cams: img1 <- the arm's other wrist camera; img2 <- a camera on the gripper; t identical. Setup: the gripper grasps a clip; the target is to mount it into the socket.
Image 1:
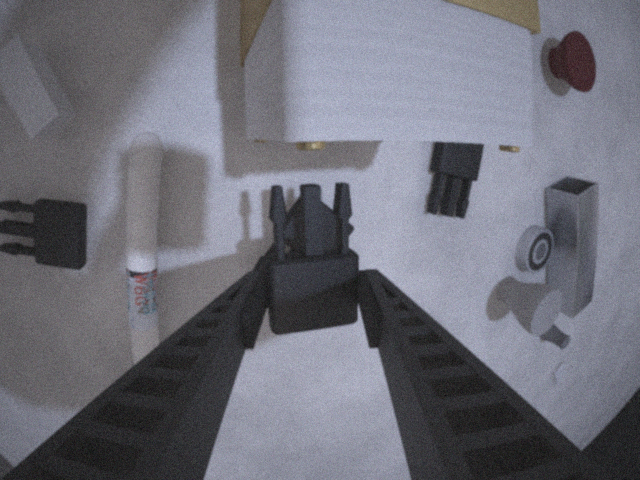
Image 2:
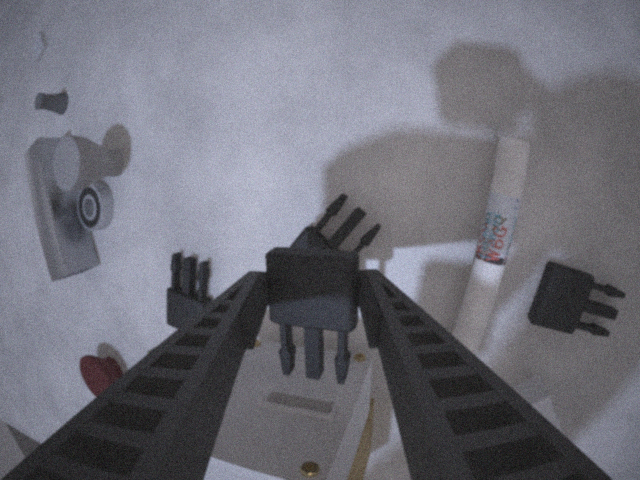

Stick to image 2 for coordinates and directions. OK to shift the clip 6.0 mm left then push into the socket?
No. Tilt the clip's rear end 4° to the far side, pivoting on its leading end. Then make that move, and push it straight in.
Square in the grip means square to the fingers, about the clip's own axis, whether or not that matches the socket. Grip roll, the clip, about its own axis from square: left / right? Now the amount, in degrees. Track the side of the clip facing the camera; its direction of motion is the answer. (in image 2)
Left, 16°
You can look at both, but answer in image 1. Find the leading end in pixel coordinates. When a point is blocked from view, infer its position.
[310, 184]
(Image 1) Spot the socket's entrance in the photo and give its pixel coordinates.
[330, 142]
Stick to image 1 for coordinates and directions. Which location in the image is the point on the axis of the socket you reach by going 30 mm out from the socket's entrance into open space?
[331, 243]
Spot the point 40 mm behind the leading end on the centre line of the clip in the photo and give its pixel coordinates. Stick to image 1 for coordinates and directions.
[313, 311]
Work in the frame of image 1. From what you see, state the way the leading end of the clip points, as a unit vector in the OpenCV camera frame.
[-0.02, -0.97, -0.24]
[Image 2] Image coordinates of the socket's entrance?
[299, 402]
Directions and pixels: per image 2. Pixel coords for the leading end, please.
[315, 375]
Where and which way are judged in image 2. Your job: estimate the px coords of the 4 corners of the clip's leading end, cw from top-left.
[288, 365], [347, 374], [344, 384], [282, 374]
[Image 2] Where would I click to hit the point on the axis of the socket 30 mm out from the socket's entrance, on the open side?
[295, 329]
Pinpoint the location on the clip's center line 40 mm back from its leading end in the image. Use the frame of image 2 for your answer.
[312, 267]
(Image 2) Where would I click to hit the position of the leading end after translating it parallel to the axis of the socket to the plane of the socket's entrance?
[316, 401]
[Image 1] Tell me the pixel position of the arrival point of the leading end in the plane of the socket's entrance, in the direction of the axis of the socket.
[309, 143]
